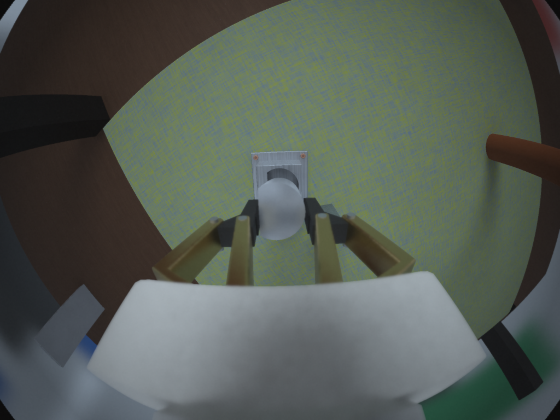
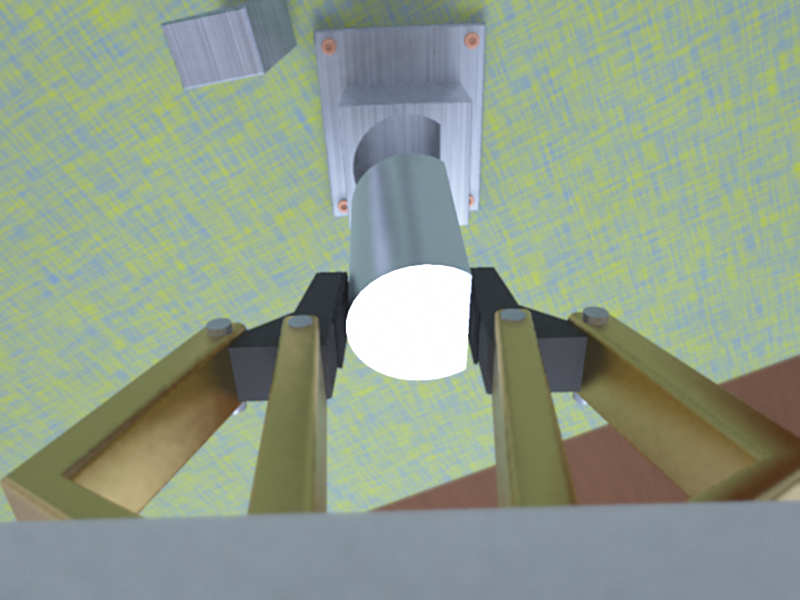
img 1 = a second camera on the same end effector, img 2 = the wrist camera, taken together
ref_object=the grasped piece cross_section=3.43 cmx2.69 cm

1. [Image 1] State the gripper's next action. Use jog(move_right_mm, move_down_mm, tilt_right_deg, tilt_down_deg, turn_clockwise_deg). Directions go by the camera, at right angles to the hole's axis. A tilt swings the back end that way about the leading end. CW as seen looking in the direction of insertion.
jog(-0.4, -0.1, 2, 9, 0)
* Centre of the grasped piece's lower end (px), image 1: x=279, y=198
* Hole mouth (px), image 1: x=279, y=187
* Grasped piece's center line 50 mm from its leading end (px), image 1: x=275, y=211
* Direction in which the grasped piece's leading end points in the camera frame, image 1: [0.04, -0.20, 0.98]
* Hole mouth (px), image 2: x=407, y=169
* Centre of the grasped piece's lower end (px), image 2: x=410, y=208
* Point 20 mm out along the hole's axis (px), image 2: x=409, y=189
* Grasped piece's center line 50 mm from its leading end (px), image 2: x=423, y=323
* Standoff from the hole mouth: 36.1 mm
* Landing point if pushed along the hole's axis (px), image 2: x=406, y=169
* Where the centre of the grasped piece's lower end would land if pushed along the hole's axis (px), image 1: x=279, y=187
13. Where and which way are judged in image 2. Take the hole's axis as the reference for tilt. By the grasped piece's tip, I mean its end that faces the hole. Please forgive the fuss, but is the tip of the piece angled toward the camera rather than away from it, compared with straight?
Yes
